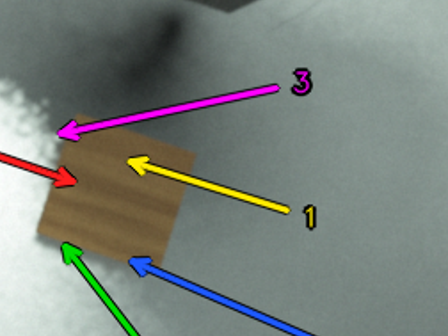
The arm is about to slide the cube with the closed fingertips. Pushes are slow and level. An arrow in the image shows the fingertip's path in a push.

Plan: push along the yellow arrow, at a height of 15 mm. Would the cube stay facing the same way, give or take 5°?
No
